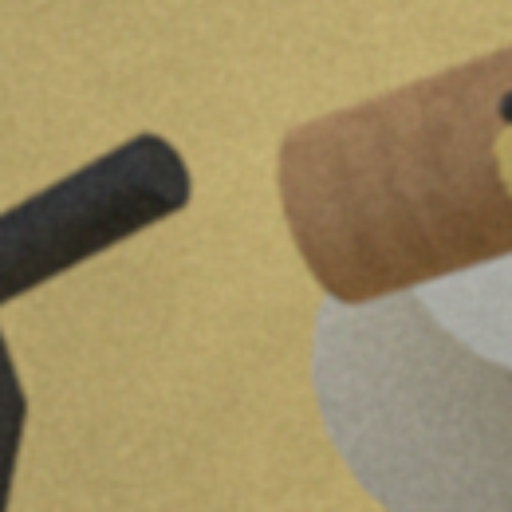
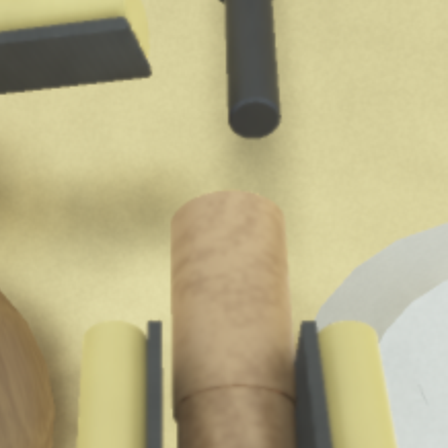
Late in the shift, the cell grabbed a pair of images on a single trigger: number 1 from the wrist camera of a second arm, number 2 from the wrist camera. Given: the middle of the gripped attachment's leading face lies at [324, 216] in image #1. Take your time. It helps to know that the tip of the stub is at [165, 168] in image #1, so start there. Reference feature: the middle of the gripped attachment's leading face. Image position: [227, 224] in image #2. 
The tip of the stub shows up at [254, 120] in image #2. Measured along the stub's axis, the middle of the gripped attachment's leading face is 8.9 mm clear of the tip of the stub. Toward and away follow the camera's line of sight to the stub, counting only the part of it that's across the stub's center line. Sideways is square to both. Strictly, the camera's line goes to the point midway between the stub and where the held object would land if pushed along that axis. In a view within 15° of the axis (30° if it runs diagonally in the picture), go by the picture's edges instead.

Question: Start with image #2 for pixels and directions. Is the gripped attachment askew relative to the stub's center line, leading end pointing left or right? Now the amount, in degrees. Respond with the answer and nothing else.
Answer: 0°
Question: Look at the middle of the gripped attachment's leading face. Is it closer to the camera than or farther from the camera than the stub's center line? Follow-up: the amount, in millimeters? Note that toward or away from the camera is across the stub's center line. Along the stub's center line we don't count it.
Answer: 7.3 mm farther
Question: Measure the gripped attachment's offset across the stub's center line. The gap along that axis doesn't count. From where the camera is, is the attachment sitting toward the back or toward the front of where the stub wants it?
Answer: back
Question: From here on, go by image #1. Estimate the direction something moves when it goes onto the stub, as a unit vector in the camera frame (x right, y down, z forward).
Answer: [-0.82, 0.36, 0.43]
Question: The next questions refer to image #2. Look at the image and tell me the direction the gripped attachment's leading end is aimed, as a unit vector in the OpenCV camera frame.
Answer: [0.00, -0.89, 0.45]
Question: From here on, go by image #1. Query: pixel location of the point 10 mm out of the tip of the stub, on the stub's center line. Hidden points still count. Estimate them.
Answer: [274, 108]
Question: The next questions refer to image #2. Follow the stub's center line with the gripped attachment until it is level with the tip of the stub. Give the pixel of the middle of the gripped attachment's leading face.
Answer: [225, 170]
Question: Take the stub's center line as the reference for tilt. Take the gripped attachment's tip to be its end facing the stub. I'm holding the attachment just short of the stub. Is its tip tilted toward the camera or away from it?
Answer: Toward the camera.
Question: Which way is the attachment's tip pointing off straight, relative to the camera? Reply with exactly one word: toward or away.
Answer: toward
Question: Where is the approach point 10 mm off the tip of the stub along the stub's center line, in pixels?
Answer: [257, 181]
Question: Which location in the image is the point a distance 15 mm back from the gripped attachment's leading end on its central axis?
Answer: [232, 337]
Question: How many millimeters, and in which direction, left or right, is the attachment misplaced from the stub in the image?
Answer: 3.6 mm, left
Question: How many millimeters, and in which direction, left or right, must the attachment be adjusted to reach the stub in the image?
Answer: 3.6 mm, right
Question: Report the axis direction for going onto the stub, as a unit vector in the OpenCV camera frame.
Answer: [0.02, -0.82, 0.58]
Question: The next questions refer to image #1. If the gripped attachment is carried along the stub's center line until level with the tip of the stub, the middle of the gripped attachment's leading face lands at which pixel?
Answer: [227, 265]
